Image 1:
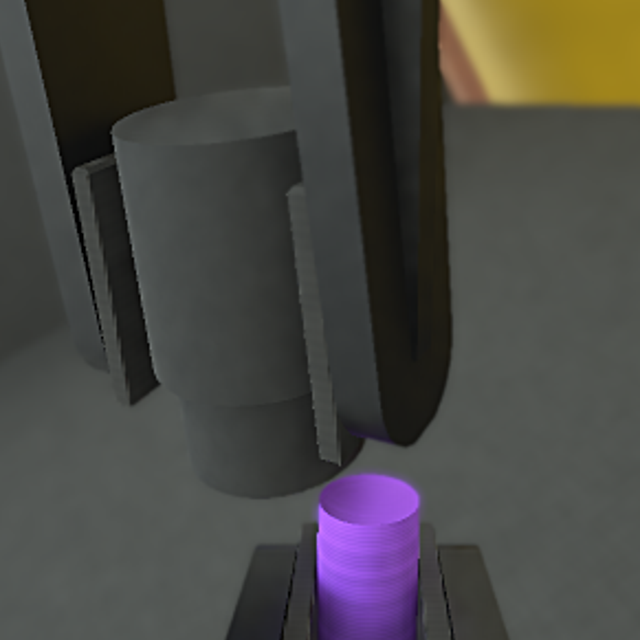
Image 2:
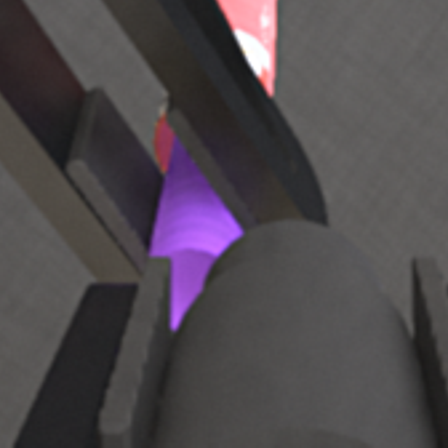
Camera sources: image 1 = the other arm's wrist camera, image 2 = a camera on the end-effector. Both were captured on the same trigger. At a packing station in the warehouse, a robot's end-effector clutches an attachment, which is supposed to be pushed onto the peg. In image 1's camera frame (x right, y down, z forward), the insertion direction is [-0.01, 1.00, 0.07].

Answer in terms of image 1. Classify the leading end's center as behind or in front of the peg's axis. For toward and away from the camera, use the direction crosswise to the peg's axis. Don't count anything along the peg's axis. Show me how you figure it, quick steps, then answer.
Image 1: leading end at (279, 440), peg at (369, 498)
Image 2: leading end at (292, 312), peg at (191, 290)
Let g be the gap along the axis, d the offset away from image 1's camera, and s the offset to the right in image 1
s ≈ -9.3 mm
In image 1 it looks 5.5 mm out along the axis: 0.88 g + 0.47 d + 0.03 s = 5.5
In image 2 it looks 10.3 mm across the axis (right is positive): 0.65 d - 0.76 s = 10.3
Solving: g = 3.9 mm, d = 5.0 mm
=> behind
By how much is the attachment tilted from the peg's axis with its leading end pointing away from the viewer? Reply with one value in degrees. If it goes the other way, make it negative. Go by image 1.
10
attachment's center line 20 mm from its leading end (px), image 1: (255, 266)
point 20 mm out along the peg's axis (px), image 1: (371, 304)
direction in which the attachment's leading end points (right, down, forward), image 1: [0.09, 0.96, 0.25]
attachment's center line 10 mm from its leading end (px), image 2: (292, 369)
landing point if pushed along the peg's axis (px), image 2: (292, 285)
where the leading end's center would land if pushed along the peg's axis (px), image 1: (279, 475)
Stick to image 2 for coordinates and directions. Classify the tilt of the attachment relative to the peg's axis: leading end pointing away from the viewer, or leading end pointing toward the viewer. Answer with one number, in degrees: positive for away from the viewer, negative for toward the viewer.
12
